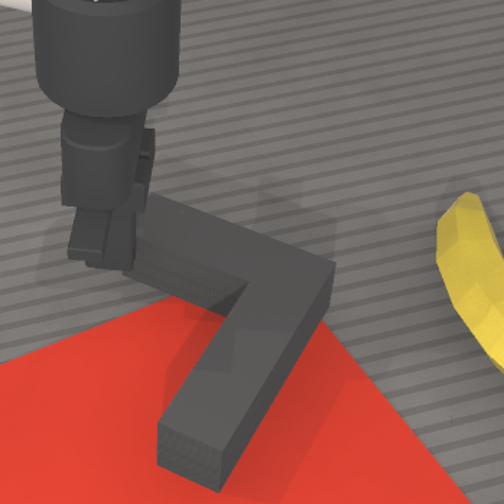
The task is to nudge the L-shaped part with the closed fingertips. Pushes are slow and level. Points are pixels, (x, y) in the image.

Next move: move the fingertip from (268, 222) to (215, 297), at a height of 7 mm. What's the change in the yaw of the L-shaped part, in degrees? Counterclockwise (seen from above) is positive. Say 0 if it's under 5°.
15
